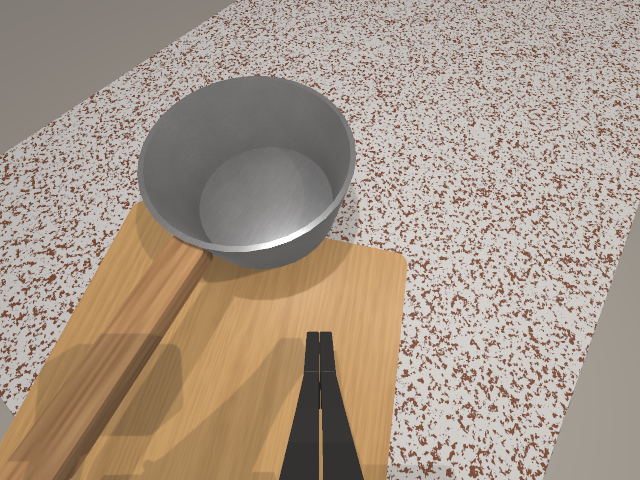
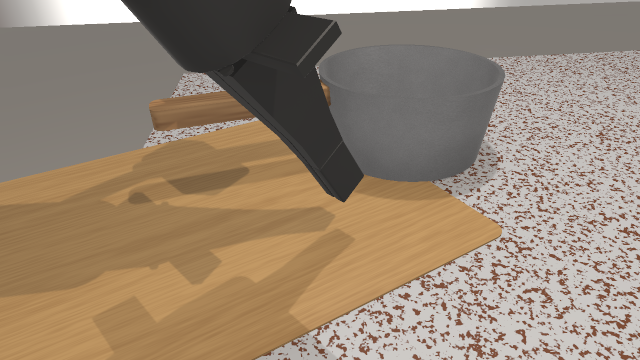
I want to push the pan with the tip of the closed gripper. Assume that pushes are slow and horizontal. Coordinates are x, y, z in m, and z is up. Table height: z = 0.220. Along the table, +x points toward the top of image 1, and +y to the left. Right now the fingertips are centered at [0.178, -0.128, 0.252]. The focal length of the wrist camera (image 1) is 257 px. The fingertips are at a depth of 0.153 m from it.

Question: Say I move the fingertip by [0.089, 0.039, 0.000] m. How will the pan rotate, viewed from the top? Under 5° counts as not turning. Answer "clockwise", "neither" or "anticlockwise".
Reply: neither

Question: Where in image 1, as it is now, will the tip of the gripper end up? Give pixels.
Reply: [266, 213]
